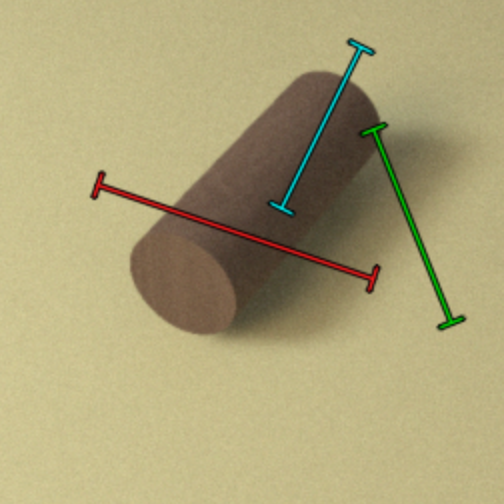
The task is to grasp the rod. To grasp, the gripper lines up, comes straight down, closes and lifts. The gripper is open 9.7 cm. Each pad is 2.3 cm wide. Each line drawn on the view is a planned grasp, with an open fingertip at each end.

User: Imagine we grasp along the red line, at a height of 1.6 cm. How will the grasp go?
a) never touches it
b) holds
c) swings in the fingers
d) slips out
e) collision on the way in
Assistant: b
